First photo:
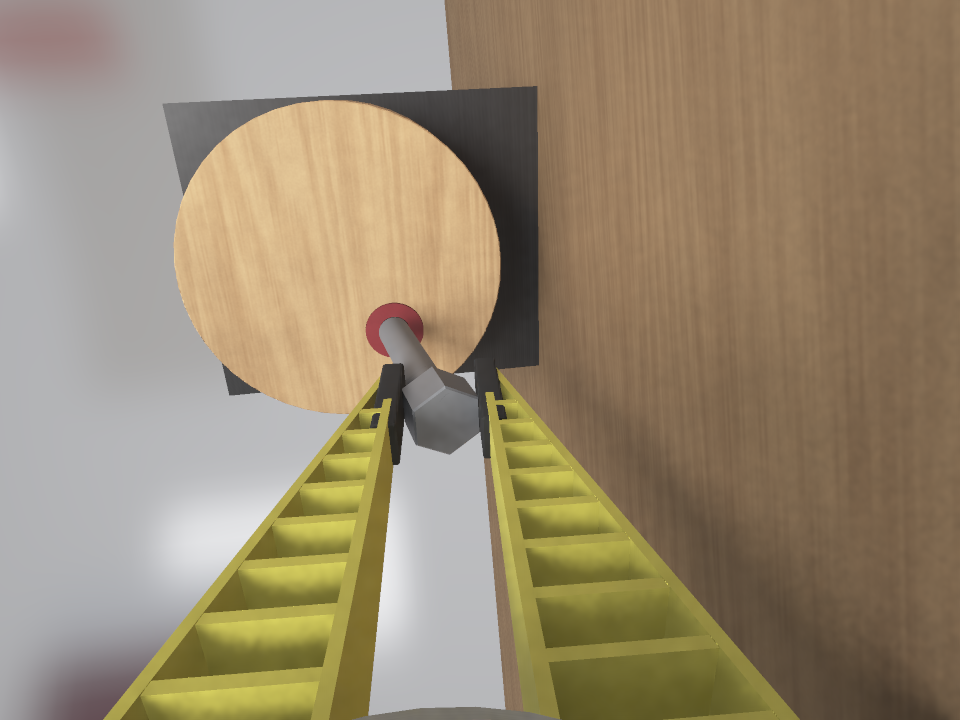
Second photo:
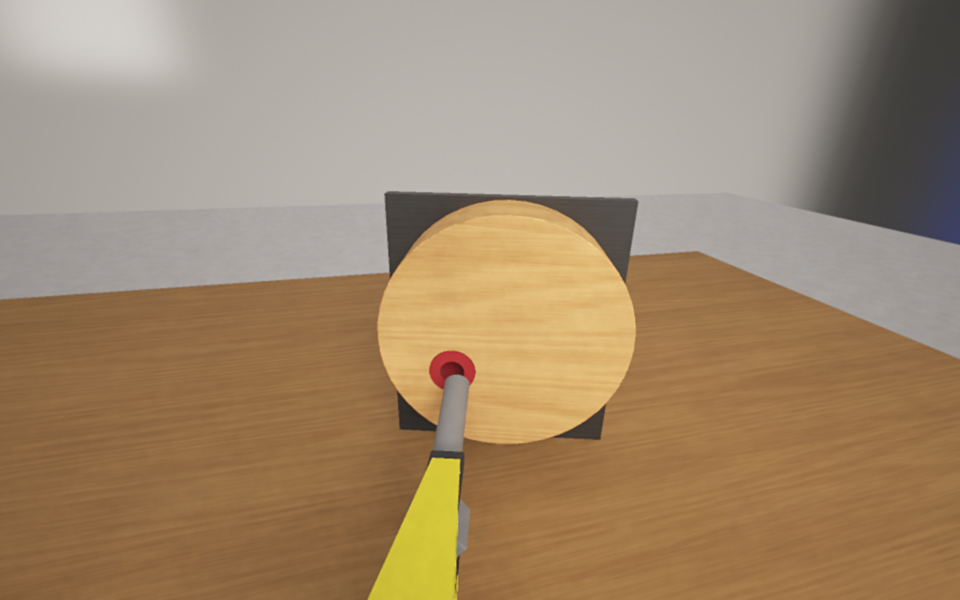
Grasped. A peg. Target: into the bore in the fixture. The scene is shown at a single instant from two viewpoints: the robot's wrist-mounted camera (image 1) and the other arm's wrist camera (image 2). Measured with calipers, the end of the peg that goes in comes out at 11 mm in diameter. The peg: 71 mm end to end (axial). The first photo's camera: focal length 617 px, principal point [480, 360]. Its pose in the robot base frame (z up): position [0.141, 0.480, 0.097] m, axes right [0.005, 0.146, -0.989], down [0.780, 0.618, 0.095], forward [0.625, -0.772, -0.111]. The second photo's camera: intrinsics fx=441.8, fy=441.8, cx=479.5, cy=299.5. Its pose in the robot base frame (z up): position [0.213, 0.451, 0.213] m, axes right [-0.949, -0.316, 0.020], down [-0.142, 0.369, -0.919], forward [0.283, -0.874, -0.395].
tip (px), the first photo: [394, 331]
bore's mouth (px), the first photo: [394, 331]
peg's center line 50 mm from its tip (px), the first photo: [428, 388]
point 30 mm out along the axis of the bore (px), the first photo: [396, 362]
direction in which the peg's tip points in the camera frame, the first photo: [-0.32, -0.37, 0.87]
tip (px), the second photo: [457, 384]
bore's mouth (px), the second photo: [452, 372]
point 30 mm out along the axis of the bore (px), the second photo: [443, 413]
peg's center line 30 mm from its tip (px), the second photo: [449, 439]
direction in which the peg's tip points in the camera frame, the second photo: [0.06, -0.55, 0.83]
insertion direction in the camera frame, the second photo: [0.05, -0.39, 0.92]
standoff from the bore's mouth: 9.6 mm
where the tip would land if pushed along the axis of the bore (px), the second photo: [459, 372]
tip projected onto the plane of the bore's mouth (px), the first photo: [393, 322]
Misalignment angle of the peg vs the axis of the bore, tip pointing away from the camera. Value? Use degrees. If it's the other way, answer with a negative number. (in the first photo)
0
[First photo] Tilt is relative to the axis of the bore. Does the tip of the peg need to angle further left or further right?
Further right
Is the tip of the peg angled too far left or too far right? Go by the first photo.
Too far left
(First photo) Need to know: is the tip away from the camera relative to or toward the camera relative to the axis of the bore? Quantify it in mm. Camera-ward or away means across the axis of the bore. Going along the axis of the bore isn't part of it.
toward, 3.3 mm
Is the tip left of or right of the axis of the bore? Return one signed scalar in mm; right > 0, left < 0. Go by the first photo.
-0.3
